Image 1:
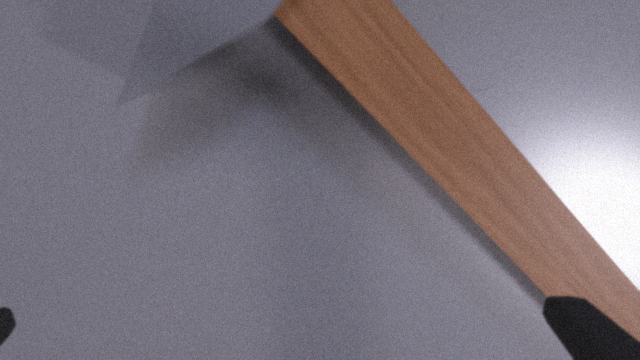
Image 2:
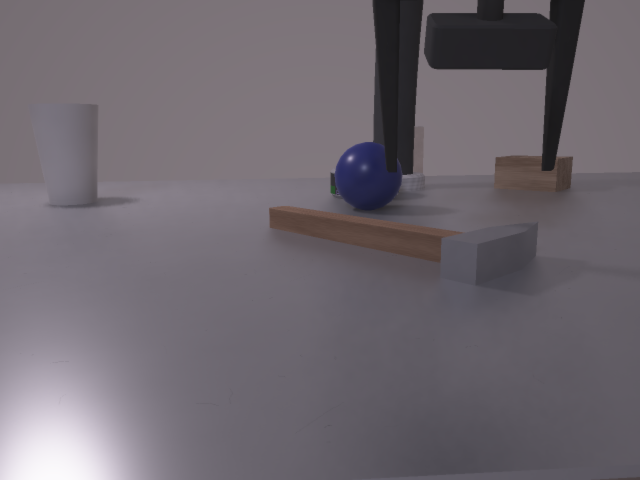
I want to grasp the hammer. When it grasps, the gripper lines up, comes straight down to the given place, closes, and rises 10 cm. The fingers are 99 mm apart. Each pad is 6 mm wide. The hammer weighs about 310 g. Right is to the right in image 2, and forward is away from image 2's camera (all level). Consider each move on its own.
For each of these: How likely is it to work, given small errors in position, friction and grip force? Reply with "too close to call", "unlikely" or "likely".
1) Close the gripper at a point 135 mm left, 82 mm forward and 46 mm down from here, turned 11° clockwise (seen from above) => unlikely
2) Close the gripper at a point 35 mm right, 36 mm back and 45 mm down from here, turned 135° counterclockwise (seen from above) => too close to call
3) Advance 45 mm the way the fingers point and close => unlikely
